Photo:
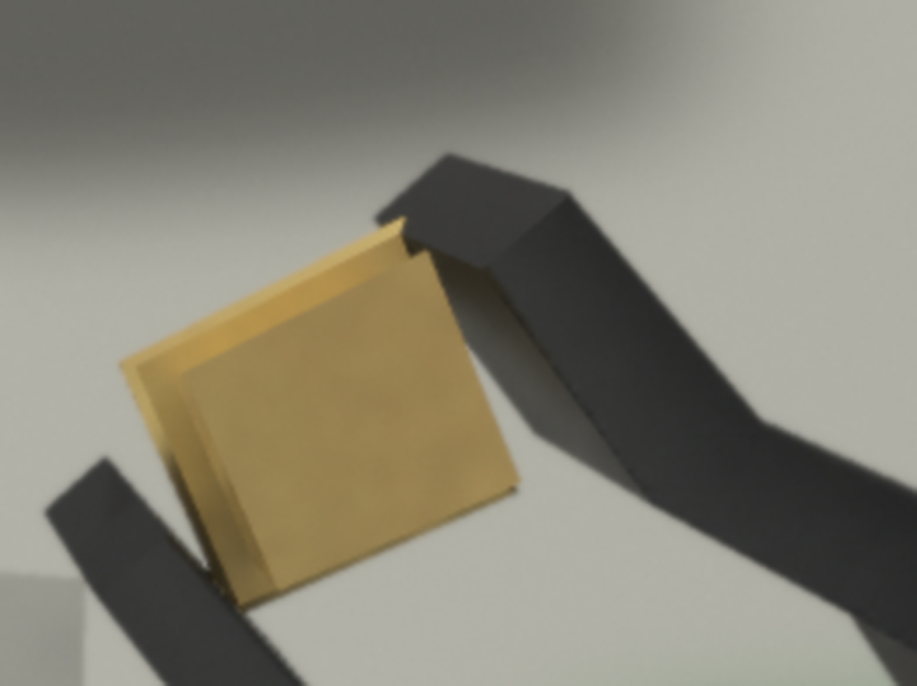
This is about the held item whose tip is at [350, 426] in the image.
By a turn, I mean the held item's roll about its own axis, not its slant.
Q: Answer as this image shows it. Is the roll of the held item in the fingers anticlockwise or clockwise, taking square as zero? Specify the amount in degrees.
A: Clockwise, 16°
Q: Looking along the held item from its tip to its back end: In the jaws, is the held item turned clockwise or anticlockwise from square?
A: Clockwise
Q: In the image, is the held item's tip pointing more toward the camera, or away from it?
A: Toward
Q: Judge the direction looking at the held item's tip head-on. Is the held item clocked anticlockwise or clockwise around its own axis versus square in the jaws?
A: Clockwise
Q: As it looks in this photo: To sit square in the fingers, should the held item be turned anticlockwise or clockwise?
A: Anticlockwise
